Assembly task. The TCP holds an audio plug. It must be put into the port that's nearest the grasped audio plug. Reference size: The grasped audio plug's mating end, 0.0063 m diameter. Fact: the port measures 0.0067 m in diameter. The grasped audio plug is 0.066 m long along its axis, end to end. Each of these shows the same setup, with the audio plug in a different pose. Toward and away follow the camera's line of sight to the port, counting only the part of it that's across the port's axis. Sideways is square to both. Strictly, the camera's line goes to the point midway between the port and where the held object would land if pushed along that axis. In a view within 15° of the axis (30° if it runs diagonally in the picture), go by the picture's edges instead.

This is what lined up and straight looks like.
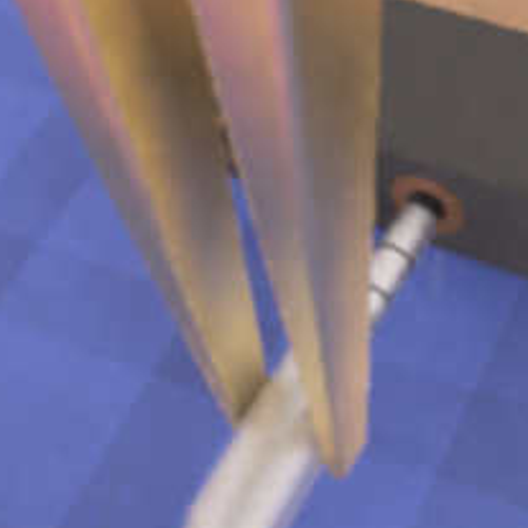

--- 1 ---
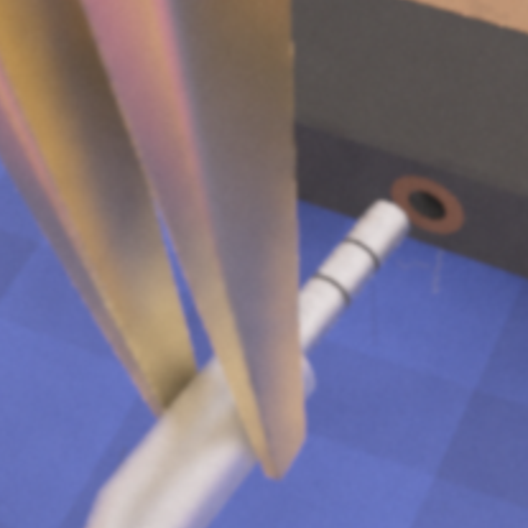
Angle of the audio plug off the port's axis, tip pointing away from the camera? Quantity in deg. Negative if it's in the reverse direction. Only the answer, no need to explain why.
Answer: 3

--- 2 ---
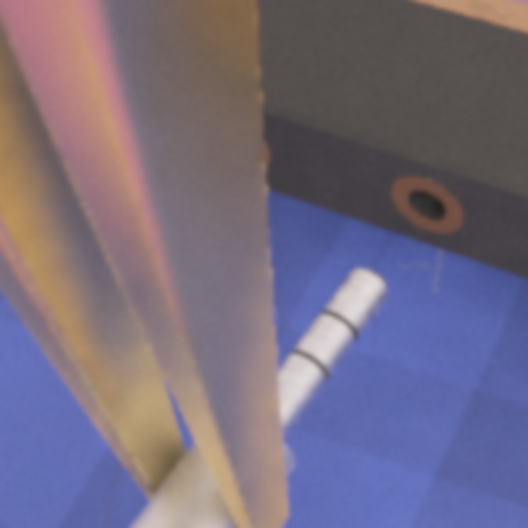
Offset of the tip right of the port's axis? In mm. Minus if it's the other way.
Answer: -1.1

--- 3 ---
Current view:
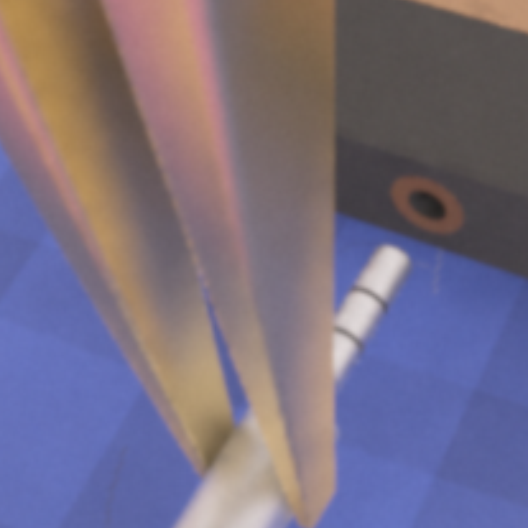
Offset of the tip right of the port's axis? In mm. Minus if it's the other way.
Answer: 0.0
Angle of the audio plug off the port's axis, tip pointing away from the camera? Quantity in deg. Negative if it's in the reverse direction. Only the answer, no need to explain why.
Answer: 0

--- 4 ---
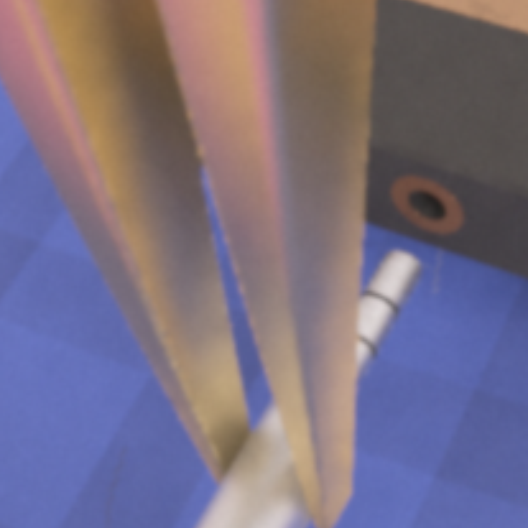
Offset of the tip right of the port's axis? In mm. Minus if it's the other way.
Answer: 1.6
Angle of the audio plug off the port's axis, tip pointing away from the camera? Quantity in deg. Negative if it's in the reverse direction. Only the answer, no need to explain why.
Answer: 1

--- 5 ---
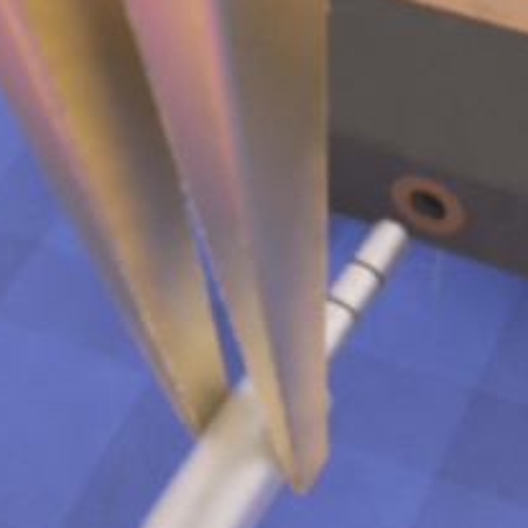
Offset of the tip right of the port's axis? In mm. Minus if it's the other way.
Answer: -2.1

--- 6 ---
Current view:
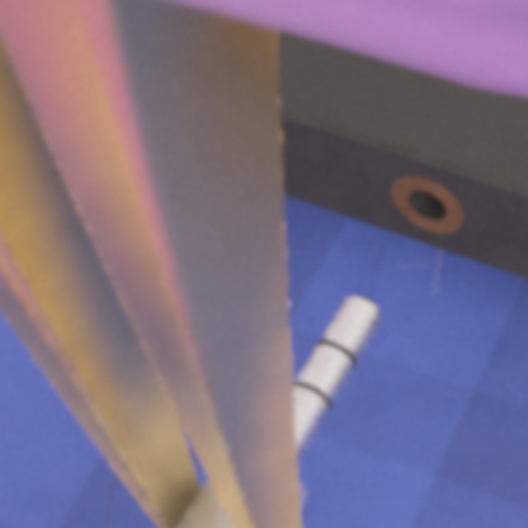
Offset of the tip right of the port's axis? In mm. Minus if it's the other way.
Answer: 0.0
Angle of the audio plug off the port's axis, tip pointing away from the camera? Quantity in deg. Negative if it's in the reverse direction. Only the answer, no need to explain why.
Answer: 0
